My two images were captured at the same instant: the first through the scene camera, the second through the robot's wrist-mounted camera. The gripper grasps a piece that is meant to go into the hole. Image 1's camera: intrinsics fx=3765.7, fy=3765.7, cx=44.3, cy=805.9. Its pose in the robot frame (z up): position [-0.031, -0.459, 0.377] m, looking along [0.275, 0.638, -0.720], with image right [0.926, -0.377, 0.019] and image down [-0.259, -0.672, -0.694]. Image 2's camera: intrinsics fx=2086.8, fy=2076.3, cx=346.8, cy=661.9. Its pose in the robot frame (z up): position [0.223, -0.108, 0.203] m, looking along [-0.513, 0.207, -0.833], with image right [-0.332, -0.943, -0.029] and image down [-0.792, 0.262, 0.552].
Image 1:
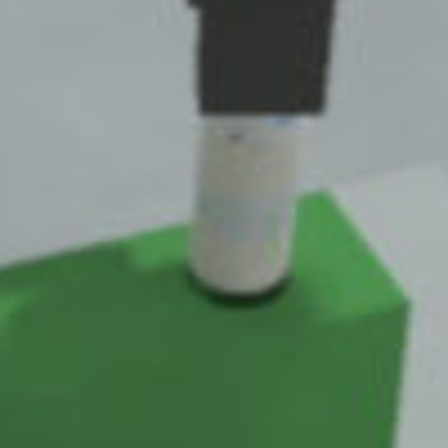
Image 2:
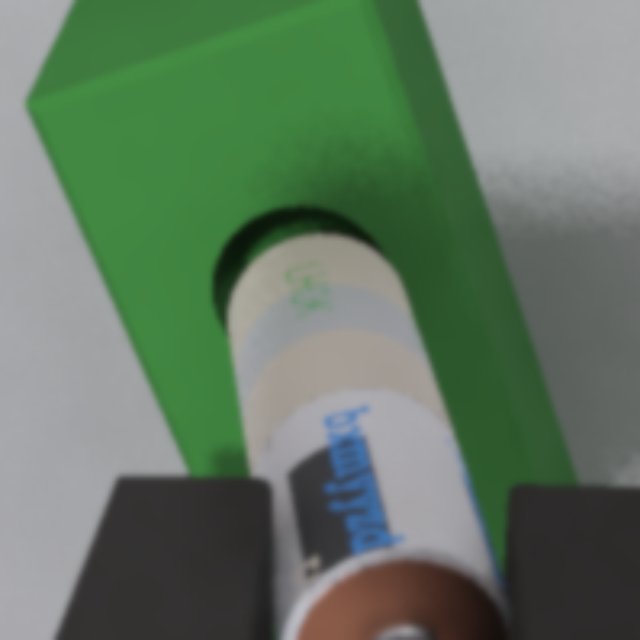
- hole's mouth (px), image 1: [236, 277]
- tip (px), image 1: [238, 256]
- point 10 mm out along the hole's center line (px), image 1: [240, 220]
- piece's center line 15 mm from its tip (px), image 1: [246, 179]
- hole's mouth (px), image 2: [302, 291]
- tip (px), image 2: [317, 317]
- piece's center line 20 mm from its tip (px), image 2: [345, 429]
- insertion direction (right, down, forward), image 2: [0.03, -0.55, 0.83]
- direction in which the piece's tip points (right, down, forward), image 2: [-0.11, -0.54, 0.83]
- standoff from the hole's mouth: 4.8 mm
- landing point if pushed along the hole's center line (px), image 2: [320, 293]
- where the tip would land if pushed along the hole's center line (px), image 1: [236, 283]

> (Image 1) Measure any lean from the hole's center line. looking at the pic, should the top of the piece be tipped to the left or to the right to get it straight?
left

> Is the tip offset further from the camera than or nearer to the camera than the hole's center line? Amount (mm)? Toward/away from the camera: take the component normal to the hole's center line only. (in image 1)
1.5 mm nearer

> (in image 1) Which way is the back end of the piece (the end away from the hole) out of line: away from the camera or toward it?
Toward it

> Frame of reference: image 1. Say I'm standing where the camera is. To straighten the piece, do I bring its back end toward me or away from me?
Away
